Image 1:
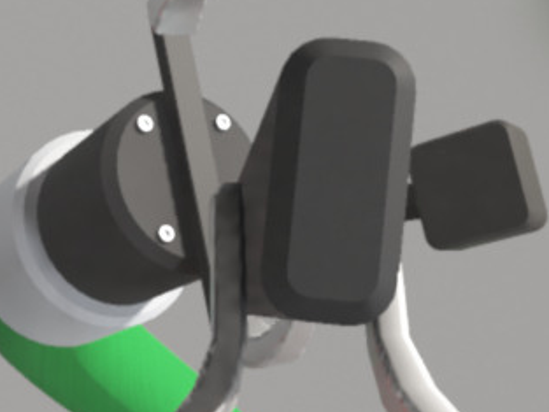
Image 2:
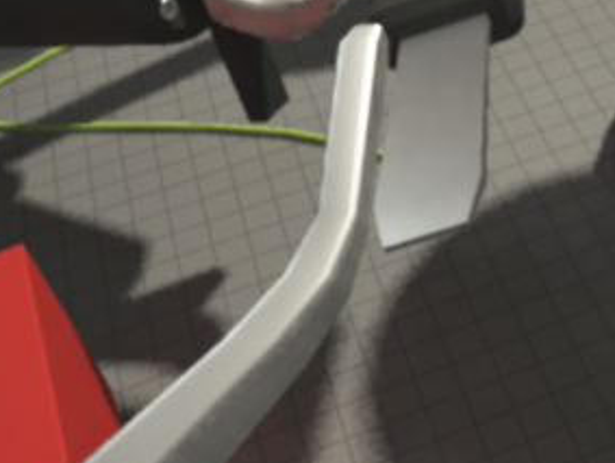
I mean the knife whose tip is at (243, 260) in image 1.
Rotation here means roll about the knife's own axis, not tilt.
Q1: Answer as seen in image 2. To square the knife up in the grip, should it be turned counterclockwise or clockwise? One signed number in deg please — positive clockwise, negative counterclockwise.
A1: 6
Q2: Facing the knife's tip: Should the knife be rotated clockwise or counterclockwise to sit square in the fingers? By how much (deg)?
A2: Clockwise, 6°
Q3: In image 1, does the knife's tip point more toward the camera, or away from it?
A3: Away
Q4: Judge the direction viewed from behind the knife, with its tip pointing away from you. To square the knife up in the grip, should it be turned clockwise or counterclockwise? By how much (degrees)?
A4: Counterclockwise, 6°
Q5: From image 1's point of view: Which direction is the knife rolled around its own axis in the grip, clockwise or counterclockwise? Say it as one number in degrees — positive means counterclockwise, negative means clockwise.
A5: -6
